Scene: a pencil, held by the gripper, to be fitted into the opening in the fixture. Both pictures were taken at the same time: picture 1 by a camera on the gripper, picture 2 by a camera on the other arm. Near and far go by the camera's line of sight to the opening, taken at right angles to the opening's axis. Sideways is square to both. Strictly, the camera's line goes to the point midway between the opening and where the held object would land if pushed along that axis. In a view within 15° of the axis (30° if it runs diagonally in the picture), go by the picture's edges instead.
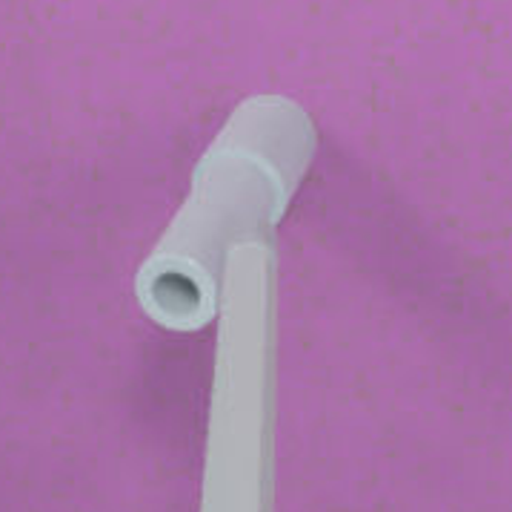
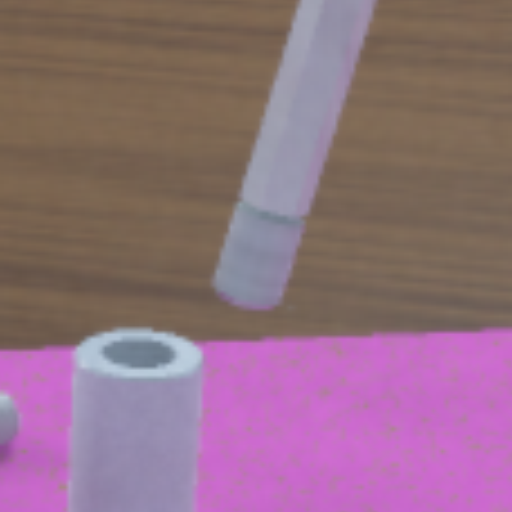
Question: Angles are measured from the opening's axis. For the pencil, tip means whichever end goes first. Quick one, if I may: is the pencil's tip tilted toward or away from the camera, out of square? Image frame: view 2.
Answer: Toward
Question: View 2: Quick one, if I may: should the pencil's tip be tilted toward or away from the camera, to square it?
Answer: Away
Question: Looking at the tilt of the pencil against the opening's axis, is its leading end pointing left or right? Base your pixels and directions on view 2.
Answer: Left
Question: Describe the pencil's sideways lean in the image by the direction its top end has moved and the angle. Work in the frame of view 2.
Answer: Right, 13°
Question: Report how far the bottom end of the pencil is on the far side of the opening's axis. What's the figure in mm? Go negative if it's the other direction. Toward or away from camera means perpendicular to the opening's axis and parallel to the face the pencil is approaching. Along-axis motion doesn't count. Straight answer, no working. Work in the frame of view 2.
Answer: 15.5
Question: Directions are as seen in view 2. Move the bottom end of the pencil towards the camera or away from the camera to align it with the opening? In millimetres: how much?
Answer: Towards, 15.5 mm
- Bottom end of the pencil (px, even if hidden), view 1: [253, 236]
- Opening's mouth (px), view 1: [176, 294]
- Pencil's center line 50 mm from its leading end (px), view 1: [243, 398]
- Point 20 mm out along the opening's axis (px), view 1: [136, 359]
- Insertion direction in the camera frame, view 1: [0.30, -0.47, 0.83]
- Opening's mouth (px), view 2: [139, 353]
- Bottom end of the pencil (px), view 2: [243, 300]
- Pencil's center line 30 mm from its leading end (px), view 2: [321, 52]
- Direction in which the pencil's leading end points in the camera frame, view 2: [-0.24, 0.90, 0.36]
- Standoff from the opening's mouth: 0.9 mm
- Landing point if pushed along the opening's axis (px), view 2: [242, 308]
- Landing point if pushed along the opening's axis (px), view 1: [254, 234]
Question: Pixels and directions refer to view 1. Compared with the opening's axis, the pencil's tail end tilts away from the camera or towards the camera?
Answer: Towards
